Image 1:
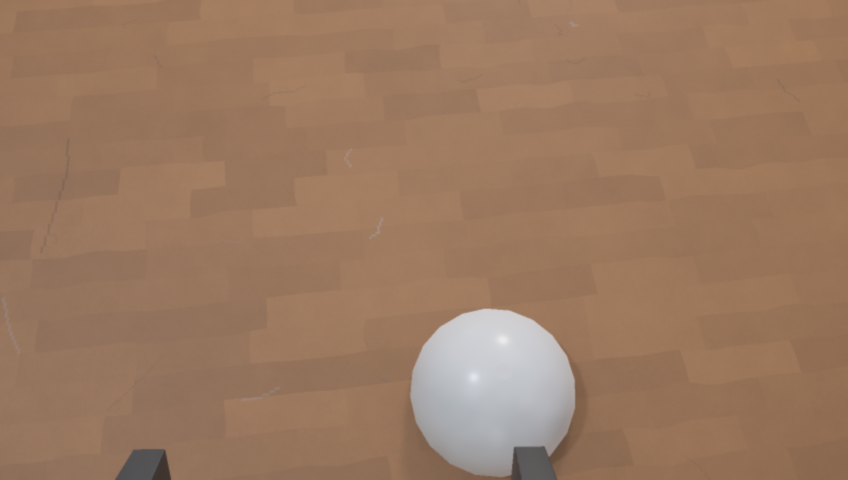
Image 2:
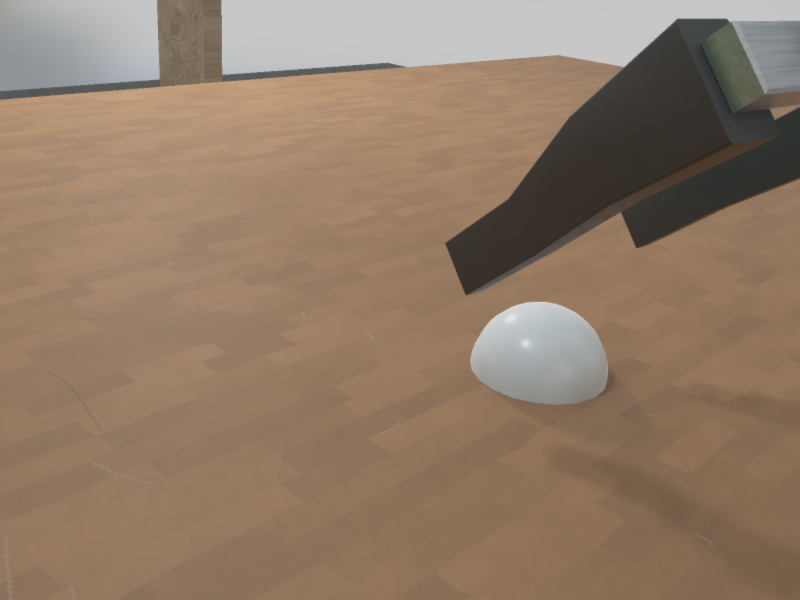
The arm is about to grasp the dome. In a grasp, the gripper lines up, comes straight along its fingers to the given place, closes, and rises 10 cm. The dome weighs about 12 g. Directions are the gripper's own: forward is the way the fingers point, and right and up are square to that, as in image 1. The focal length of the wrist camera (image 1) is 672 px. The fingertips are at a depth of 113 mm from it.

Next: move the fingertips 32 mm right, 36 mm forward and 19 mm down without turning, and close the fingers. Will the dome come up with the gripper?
No.

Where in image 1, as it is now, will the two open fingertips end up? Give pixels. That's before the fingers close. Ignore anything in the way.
(375, 421) and (622, 419)

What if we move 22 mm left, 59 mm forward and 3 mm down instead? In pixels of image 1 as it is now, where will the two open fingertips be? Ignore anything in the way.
(157, 307) and (388, 307)

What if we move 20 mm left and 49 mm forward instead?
(150, 320) and (397, 320)

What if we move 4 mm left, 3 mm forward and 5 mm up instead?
(149, 442) and (487, 440)
